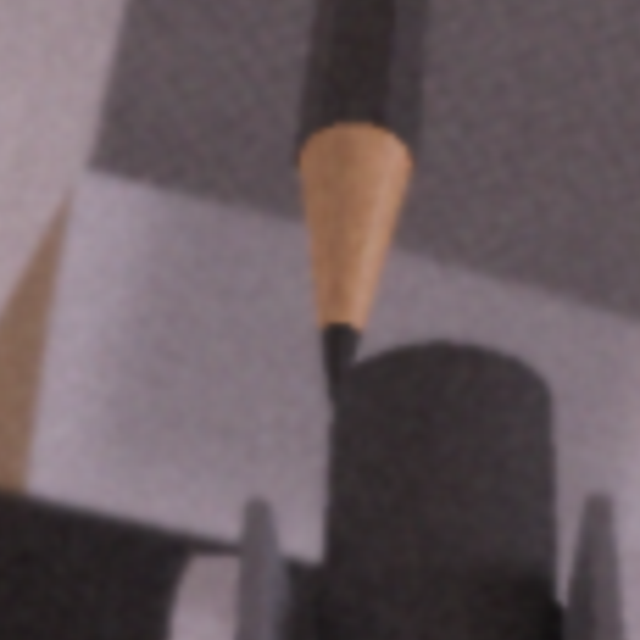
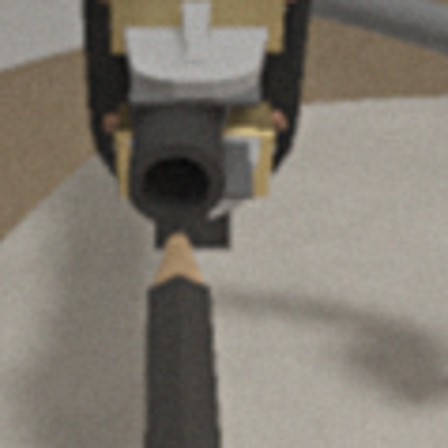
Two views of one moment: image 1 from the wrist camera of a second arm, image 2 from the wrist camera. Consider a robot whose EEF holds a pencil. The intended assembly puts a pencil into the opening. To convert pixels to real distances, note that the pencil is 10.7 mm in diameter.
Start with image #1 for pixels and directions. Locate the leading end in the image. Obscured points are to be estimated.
(335, 401)
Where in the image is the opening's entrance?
(442, 408)
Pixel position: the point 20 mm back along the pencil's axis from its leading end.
(352, 200)
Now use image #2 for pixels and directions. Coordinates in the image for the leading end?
(177, 225)
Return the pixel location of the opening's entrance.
(175, 185)
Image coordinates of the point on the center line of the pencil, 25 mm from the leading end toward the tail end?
(179, 305)
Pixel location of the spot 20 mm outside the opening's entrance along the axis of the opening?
(173, 244)
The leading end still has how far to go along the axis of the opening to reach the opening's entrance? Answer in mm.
0.3 mm
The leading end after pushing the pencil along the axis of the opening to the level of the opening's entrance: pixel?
(177, 224)
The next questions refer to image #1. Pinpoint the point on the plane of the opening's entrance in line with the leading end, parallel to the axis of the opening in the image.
(334, 405)
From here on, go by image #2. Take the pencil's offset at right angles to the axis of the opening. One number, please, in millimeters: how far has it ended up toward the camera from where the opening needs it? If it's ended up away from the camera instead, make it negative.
-7.8 mm
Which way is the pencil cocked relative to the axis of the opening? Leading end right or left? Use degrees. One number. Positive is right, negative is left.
-1.2
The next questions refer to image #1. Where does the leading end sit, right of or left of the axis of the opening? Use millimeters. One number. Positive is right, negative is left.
-7.9
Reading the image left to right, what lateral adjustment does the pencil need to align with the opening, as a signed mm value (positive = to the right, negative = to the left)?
+7.9 mm
